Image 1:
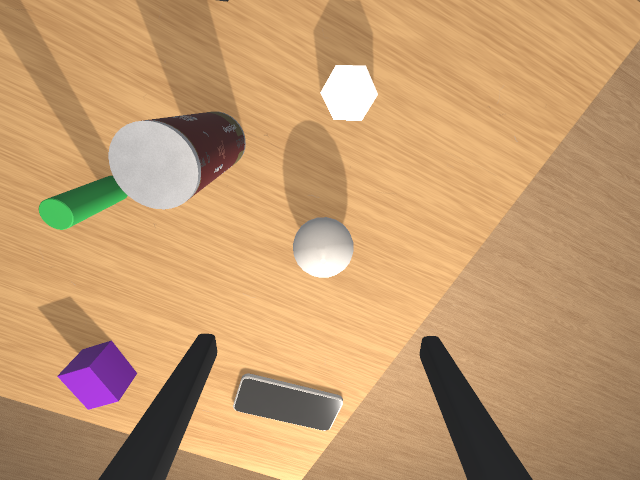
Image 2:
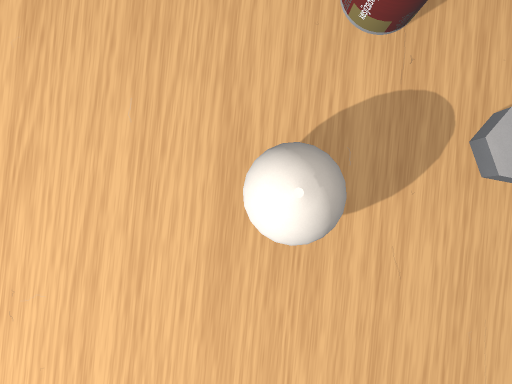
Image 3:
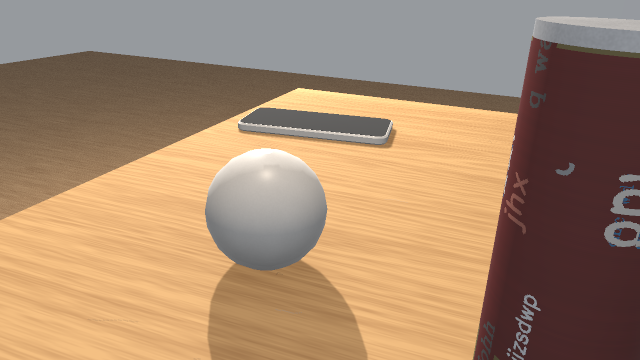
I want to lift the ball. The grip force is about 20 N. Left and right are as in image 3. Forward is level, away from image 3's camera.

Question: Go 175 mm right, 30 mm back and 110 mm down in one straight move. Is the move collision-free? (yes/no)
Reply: no
